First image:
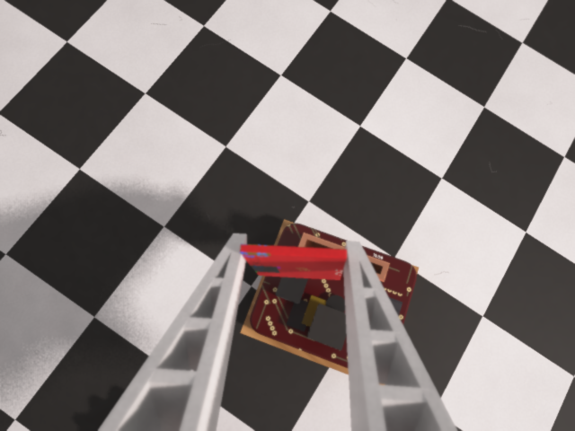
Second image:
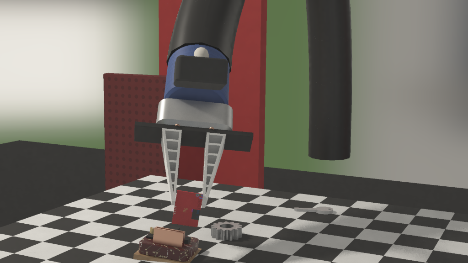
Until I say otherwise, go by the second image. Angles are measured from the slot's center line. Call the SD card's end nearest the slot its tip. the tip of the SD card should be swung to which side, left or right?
right

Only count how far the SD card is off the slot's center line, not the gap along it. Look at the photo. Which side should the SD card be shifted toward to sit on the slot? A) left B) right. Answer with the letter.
A

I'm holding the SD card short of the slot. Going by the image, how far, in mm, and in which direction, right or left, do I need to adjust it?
13.1 mm, left

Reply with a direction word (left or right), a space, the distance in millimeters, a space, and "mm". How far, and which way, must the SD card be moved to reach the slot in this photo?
left 13.1 mm

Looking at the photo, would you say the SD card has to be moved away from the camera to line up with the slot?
No

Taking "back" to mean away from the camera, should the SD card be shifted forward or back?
forward

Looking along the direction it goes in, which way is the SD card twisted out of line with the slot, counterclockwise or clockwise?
It's twisted 16° counterclockwise out of line.
